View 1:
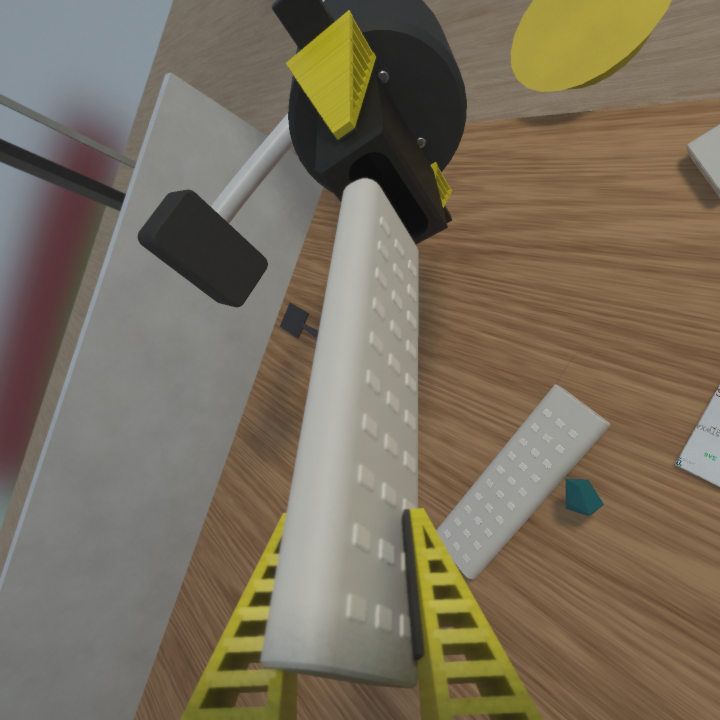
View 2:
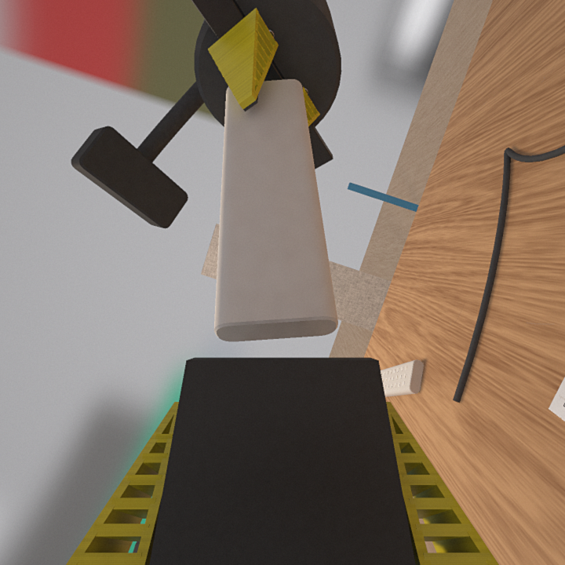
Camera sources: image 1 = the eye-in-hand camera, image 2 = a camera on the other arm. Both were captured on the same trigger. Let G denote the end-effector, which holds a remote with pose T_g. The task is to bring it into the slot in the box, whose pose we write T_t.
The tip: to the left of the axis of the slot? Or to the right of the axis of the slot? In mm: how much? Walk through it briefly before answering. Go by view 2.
Tip at (276, 331), slot at (283, 379)
Gap along the axis ≈ 14.8 mm
Pushed straight in, it lands at (276, 375)
Its miss has a component of 7.1 px to the left
Scale that way ≈ 3.37 px/mm
Offset = 7.1 / 3.37 = 2.1 mm
=> 2.1 mm left

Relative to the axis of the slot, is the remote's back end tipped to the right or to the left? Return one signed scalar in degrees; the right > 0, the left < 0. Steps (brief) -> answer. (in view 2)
Tip at (276, 331)
50 mm back along its center line: (270, 214)
If it were straight, that would be at (277, 223)
The difference has a component of 7.0 px to the left
At about 2.51 px/mm, that's 7.0 / 2.51 = 2.8 mm
Its back end leans asin(2.8 / 50) = 3° that way, so its tip points to the right
=> -3

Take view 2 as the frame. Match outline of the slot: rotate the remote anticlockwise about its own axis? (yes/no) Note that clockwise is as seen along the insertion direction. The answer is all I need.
yes

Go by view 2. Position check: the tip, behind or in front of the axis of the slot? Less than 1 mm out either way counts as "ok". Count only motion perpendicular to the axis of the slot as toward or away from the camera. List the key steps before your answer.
View 2: tip at (276, 331), slot at (283, 379)
View 1: tip at (382, 225), slot at (390, 200)
Let g be the gap along the axis, d the offset away from view 2's camera, and s the offset to the right in view 2
s ≈ -2.1 mm
In view 2 it looks 15.0 mm out along the axis: 0.92 g - 0.39 d = 15.0
In view 1 it looks -3.9 mm across the axis (right is positive): 0.91 d + 0.42 s = -3.9
Solving: g = 14.9 mm, d = -3.3 mm
=> in front

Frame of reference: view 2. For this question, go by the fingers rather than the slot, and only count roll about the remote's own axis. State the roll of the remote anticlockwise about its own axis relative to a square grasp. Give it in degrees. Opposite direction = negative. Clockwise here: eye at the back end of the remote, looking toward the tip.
31

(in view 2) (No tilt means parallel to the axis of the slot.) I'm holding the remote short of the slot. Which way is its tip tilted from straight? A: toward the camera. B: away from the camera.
B

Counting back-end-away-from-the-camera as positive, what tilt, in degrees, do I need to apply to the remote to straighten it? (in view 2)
6 degrees
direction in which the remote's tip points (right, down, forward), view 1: [0.08, -0.79, 0.60]
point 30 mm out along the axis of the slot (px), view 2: (283, 298)
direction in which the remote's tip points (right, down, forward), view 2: [0.05, 0.84, -0.53]
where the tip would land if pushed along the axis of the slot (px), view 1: (380, 201)
